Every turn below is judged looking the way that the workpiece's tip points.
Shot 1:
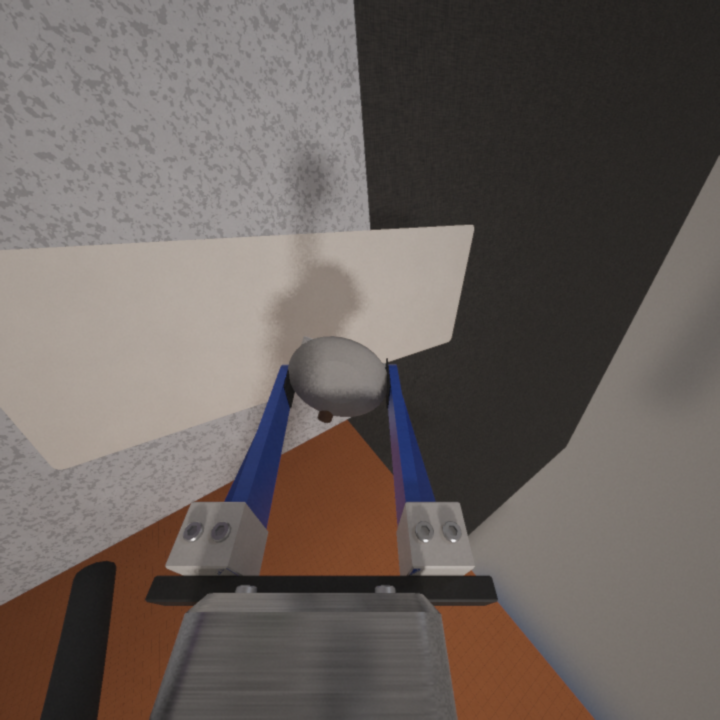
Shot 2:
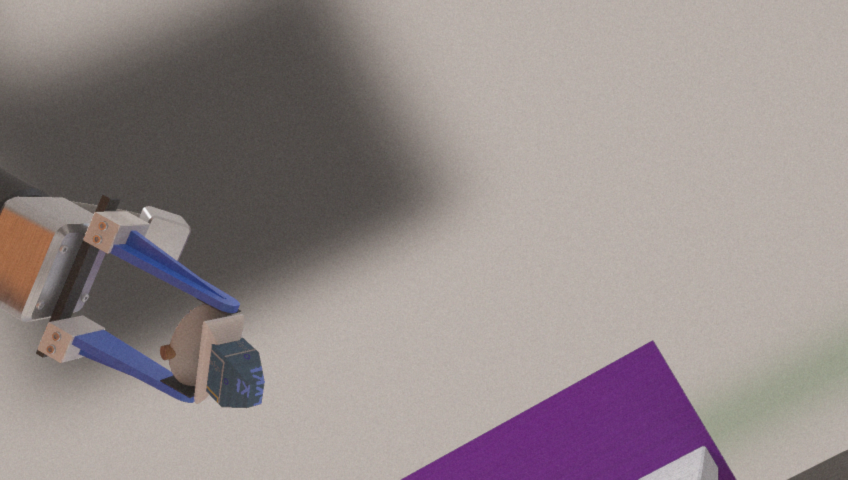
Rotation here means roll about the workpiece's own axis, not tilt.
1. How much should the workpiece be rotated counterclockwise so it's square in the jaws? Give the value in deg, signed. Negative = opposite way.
19
